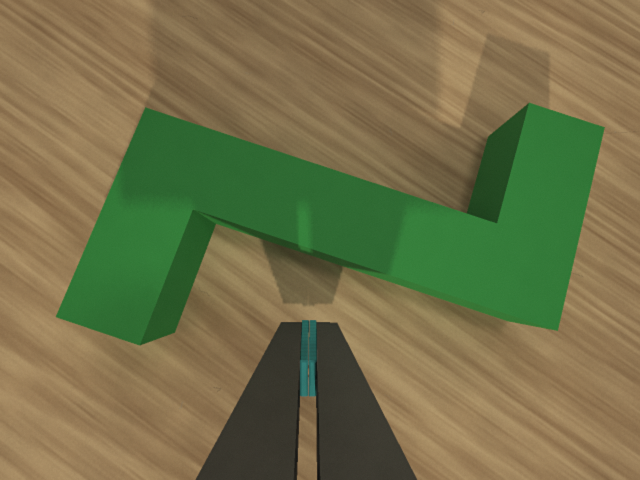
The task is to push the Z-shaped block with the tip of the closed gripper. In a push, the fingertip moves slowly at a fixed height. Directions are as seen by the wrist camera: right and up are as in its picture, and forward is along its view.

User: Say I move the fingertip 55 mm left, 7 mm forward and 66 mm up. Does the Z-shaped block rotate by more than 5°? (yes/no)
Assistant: yes
